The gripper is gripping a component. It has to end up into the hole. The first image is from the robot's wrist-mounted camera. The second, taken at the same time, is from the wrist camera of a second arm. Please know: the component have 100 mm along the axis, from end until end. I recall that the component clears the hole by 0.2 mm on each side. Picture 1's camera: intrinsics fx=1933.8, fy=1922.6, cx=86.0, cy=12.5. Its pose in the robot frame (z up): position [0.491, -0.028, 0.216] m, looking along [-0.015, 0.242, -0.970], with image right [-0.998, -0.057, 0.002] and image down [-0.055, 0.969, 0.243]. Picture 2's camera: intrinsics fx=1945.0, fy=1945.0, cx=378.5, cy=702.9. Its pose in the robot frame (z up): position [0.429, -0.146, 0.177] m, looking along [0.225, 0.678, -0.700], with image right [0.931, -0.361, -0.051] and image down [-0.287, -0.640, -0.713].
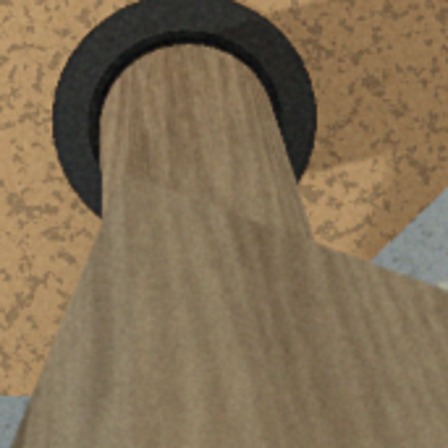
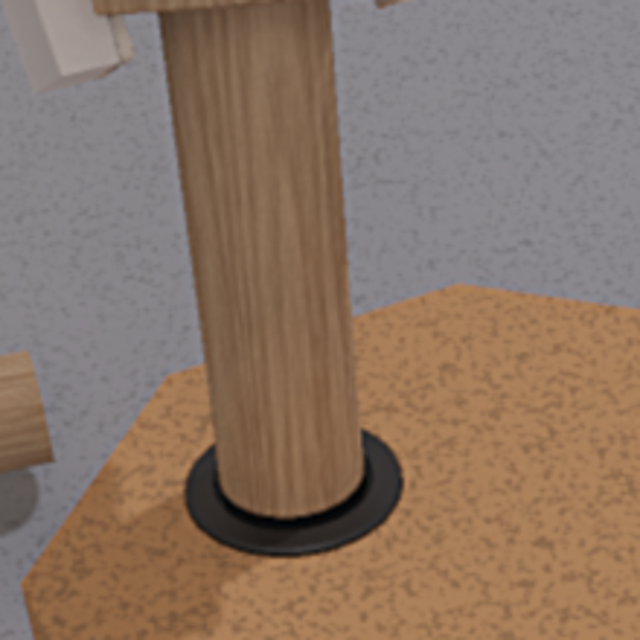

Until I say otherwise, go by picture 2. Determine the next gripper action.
It's lined up and straight, so push it straight in.
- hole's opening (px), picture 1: (184, 124)
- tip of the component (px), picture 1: (187, 127)
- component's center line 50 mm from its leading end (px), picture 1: (223, 341)
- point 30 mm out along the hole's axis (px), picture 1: (203, 234)
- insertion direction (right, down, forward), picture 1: [0.00, -0.24, 0.97]
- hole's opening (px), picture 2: (293, 479)
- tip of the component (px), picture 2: (291, 470)
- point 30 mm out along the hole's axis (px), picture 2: (269, 252)
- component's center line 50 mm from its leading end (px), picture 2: (249, 60)
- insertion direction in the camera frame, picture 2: [0.05, 0.71, 0.70]
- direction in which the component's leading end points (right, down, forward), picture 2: [0.05, 0.71, 0.70]
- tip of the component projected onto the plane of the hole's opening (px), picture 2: (292, 479)
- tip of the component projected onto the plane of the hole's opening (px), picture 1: (186, 123)
